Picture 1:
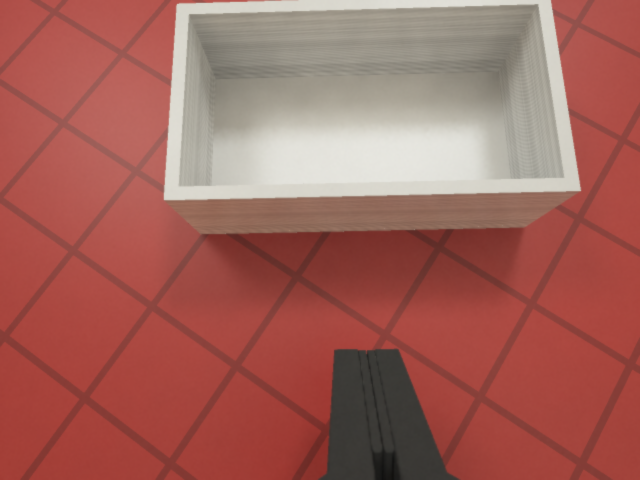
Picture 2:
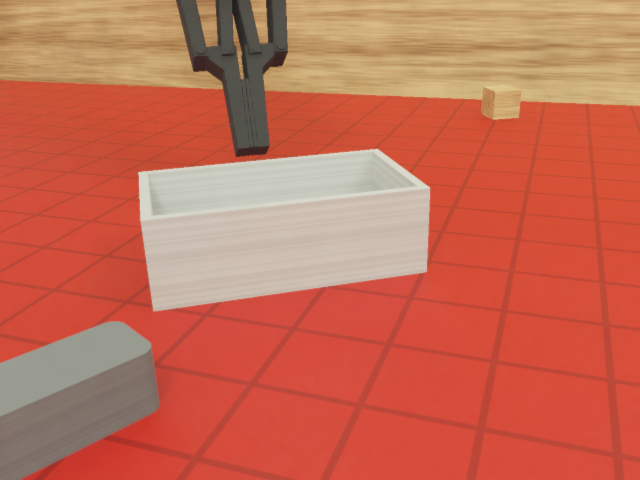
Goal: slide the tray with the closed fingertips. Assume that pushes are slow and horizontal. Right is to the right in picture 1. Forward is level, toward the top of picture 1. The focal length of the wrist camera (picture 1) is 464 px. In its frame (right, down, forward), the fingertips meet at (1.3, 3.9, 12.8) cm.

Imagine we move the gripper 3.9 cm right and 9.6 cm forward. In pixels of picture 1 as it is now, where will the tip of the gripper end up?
(481, 69)

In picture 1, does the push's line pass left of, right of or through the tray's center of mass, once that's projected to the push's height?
Right of it

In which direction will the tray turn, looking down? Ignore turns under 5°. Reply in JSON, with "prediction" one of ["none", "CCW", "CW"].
{"prediction": "CCW"}

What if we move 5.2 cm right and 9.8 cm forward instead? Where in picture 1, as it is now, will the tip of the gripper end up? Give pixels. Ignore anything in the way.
(519, 64)
